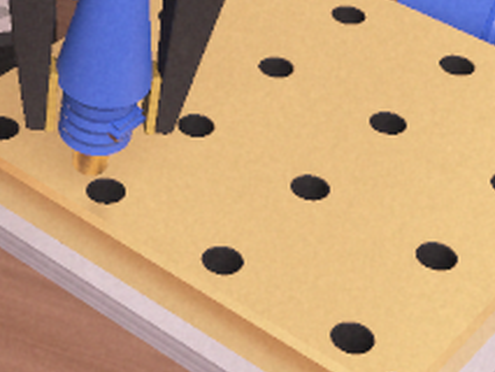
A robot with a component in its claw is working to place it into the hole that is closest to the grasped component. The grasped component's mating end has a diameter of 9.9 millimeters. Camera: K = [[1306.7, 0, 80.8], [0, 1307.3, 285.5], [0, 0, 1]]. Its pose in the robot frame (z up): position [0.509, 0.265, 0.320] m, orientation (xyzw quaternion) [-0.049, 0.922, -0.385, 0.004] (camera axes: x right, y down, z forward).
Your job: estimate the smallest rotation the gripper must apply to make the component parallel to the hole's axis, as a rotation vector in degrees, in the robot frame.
[6, 5, 0]
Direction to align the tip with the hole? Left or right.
Right
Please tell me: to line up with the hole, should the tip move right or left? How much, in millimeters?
Right, 5 mm
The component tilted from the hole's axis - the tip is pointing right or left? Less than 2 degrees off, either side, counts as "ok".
Left
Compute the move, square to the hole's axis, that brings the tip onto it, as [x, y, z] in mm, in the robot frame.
[-4.8, -0.4, 0.0]
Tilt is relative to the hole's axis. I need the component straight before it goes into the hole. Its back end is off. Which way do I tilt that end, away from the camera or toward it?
Away from the camera.
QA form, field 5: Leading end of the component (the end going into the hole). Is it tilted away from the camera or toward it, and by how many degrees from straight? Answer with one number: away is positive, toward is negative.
6°
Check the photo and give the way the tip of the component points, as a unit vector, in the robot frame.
[0.08, -0.11, -0.99]
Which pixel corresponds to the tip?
(89, 163)
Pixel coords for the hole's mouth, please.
(105, 190)
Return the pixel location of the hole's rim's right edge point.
(124, 191)
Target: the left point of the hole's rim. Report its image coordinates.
(87, 189)
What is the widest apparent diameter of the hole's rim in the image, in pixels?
37 px
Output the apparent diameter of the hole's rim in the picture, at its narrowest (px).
24 px
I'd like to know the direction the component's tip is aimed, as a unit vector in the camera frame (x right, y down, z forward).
[-0.10, 0.62, 0.78]
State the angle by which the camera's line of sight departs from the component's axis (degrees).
44 degrees
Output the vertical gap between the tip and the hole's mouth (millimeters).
10 mm
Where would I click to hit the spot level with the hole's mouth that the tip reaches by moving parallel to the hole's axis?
(88, 190)
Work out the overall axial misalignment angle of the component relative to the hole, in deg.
8 degrees
